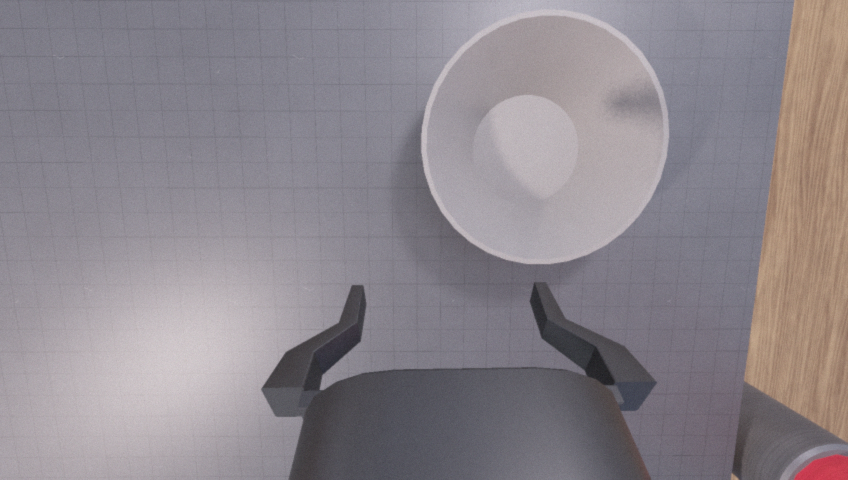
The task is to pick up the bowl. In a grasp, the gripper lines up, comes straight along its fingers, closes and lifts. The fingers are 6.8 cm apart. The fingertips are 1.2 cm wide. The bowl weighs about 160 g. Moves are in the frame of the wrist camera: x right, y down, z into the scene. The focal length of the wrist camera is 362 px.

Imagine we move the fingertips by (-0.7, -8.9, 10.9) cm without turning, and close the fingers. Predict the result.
It swings in the fingers, since they grip too far from its center of mass.

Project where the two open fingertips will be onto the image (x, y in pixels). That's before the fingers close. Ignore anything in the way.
(380, 145) and (476, 143)
